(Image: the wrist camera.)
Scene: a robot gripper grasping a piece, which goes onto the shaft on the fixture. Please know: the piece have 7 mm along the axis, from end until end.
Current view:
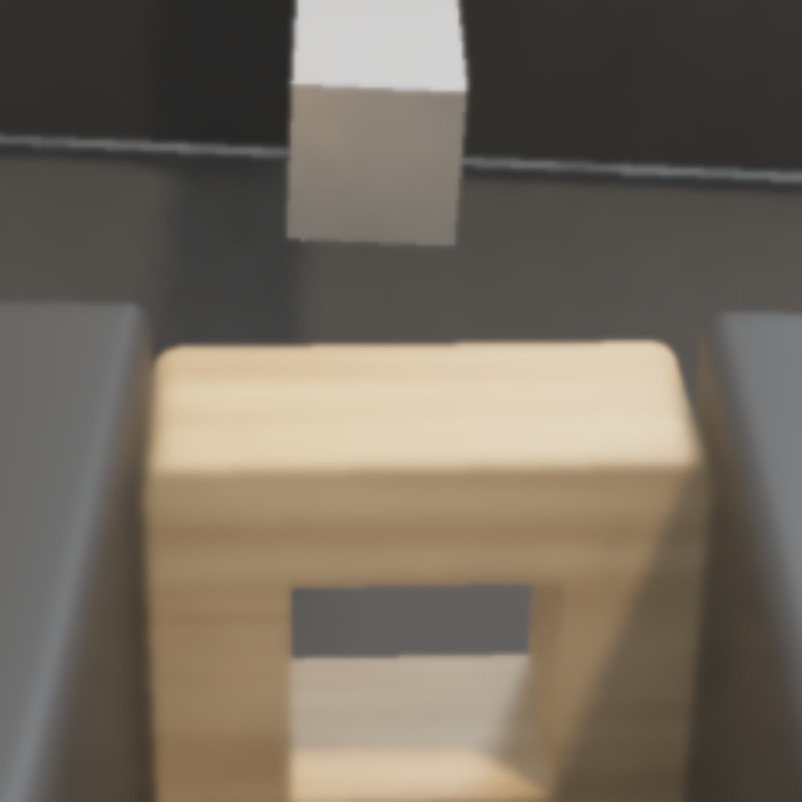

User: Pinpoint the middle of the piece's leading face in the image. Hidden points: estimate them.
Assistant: (411, 557)
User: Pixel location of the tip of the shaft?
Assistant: (375, 166)
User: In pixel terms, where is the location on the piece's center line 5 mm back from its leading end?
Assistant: (420, 654)
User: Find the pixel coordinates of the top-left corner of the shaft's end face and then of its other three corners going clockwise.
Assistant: (293, 83), (466, 91), (454, 246), (286, 238)
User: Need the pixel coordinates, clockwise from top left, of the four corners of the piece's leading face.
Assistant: (154, 344), (674, 338), (642, 750), (169, 759)
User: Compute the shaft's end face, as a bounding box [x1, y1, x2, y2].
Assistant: [286, 83, 466, 246]
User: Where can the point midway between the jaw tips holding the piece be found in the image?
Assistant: (420, 578)
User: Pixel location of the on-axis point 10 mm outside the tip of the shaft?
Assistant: (377, 275)
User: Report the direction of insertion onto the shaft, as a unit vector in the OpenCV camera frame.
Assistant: [-0.01, -0.46, 0.89]
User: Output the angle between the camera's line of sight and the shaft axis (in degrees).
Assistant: 25.2
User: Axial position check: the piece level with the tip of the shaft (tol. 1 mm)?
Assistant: No
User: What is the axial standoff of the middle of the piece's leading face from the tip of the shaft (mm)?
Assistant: 30.0
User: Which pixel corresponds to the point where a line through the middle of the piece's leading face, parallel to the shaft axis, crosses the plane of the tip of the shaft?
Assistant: (396, 154)
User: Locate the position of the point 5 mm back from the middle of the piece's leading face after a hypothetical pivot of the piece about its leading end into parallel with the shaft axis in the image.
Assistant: (414, 654)
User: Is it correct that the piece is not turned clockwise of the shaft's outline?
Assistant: Yes
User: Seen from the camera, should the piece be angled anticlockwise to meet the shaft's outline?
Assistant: No
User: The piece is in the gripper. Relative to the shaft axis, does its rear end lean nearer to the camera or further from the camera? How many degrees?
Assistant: 0.1° further
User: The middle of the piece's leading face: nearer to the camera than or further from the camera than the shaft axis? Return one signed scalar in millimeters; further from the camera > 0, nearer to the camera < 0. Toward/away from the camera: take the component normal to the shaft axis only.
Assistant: -0.5
